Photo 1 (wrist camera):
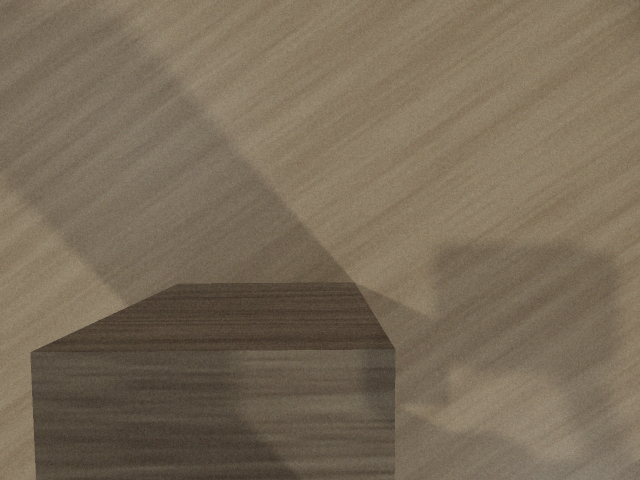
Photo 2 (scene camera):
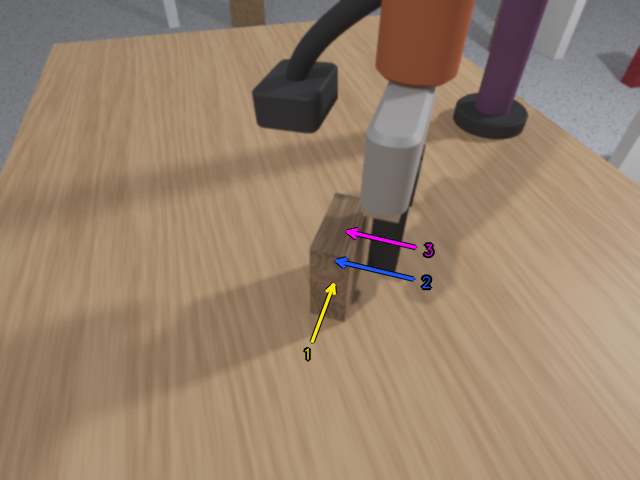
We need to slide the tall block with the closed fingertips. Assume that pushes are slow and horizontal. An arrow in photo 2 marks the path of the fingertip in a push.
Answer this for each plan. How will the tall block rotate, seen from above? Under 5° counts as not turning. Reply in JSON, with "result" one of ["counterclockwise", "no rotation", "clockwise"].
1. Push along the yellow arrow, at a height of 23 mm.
{"result": "no rotation"}
